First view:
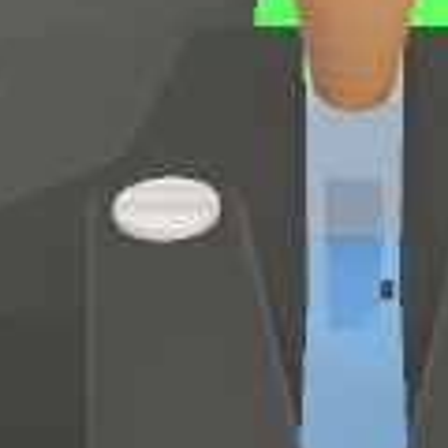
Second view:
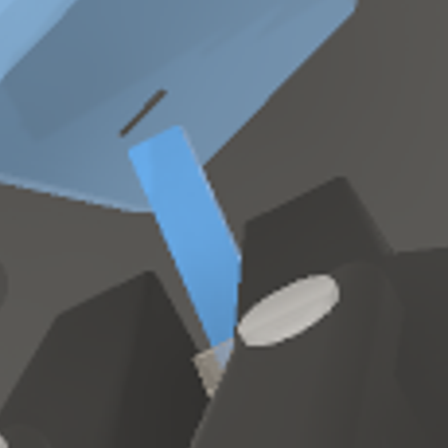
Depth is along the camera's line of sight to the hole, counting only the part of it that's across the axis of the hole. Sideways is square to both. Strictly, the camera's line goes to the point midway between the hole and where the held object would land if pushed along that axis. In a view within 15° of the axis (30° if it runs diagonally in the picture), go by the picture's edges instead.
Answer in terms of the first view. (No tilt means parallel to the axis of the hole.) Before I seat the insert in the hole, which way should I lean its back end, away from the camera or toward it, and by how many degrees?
Away from the camera, by 10 degrees.
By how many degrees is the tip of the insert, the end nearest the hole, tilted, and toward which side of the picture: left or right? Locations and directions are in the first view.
17° to the left
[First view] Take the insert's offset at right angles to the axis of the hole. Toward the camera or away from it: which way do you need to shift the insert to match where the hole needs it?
Away
